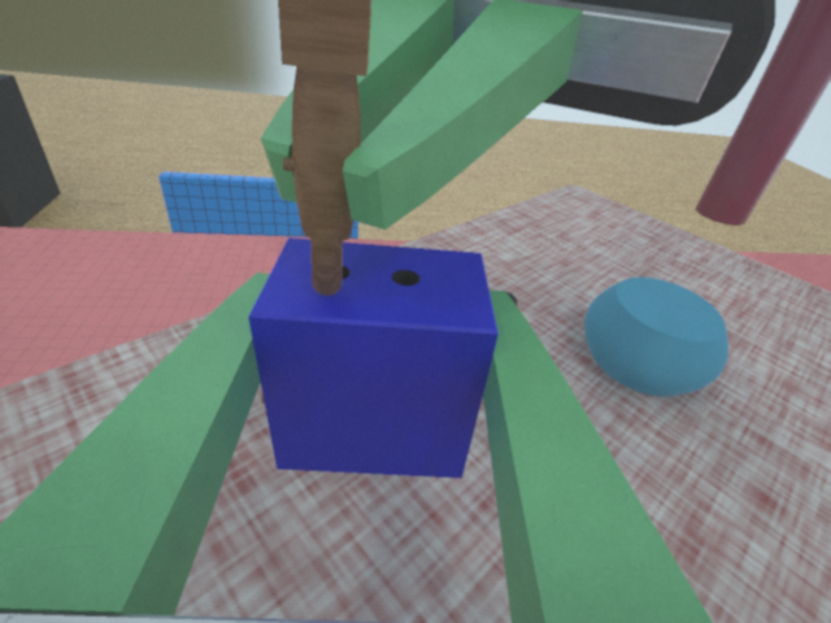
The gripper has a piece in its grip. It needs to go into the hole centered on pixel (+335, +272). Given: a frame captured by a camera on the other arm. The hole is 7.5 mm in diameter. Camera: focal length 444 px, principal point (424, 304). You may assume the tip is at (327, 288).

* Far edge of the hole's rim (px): (335, 264)
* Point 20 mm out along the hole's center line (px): (332, 197)
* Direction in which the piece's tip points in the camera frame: [-0.14, 0.75, 0.65]
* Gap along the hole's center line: 0.0017 m
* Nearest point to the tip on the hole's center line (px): (335, 266)
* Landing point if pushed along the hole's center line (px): (327, 294)
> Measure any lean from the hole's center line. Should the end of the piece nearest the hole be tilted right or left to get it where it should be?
right
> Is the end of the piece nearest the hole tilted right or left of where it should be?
left
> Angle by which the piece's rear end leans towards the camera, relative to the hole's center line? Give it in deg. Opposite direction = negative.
4
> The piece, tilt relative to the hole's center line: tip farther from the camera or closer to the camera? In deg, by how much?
Farther, 4°
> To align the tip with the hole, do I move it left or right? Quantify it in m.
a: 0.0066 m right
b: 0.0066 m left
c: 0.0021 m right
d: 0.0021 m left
c
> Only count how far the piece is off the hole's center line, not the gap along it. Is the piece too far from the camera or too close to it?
Too close to the camera, by 9.1 mm.
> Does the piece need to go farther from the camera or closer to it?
Farther from the camera, by 9.1 mm.
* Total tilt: 5°
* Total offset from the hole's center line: 0.0094 m
